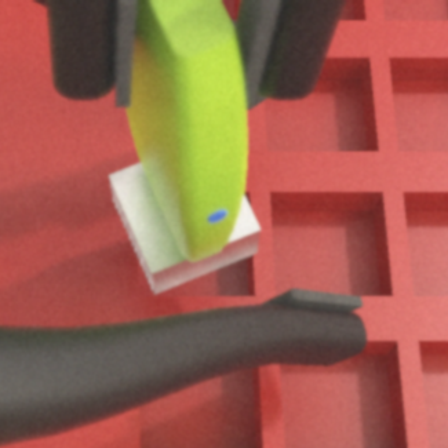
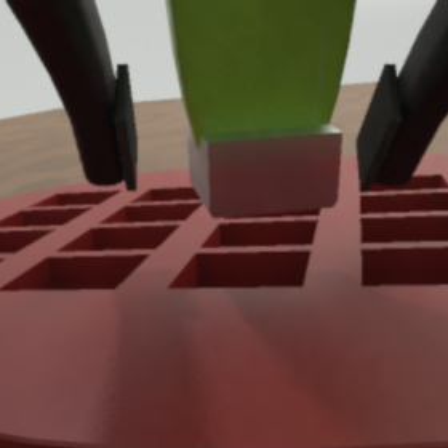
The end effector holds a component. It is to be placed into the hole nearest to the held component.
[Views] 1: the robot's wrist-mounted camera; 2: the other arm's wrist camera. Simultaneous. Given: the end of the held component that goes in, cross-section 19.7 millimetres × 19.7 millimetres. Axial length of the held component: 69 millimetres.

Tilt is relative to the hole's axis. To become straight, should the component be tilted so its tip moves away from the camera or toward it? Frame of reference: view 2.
It should be tilted so its tip moves toward the camera.

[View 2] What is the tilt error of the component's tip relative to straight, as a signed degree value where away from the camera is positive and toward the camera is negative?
+6°

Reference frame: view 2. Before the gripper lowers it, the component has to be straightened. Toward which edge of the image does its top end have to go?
Left

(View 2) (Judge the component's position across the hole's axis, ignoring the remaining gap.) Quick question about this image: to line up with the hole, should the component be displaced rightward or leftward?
It should be displaced leftward.

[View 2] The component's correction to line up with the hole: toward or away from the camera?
Away

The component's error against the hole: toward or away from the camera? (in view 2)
Toward

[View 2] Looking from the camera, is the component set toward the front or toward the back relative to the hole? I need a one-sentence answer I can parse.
It is set toward the front.
